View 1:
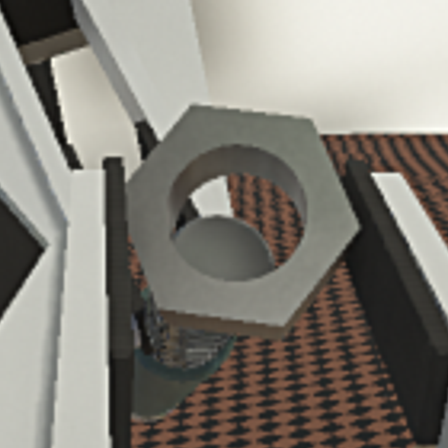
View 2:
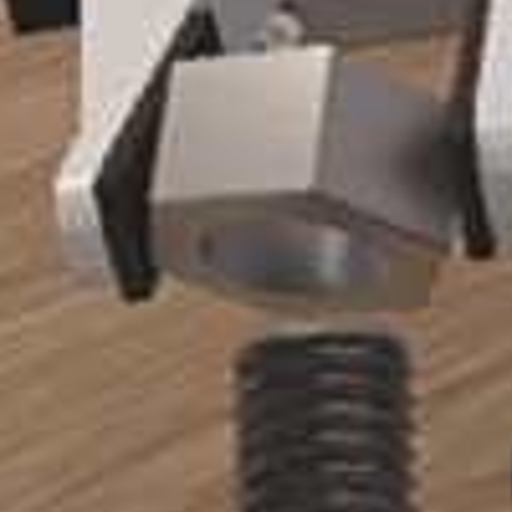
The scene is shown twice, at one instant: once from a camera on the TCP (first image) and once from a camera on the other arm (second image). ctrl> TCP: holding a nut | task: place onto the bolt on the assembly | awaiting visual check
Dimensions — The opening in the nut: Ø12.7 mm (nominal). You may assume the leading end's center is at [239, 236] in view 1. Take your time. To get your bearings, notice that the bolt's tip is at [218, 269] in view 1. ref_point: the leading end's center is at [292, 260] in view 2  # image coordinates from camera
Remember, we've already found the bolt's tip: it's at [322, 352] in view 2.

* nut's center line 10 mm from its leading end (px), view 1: [236, 212]
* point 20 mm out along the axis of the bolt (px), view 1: [245, 225]
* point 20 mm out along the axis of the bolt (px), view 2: [314, 86]
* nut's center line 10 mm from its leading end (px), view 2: [311, 125]
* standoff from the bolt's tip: 5.8 mm
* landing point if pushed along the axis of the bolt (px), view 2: [294, 342]
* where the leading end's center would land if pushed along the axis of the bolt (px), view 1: [231, 248]
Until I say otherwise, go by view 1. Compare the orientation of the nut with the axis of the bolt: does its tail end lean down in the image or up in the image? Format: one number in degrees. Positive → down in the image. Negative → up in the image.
-1
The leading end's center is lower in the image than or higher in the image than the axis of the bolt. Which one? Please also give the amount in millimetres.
2.1 mm higher
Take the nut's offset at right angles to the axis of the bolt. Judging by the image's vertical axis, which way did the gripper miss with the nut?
Up
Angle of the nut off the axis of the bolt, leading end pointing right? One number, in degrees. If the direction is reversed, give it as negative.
9
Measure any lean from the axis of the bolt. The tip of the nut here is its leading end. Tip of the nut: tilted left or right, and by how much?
Right by 9°
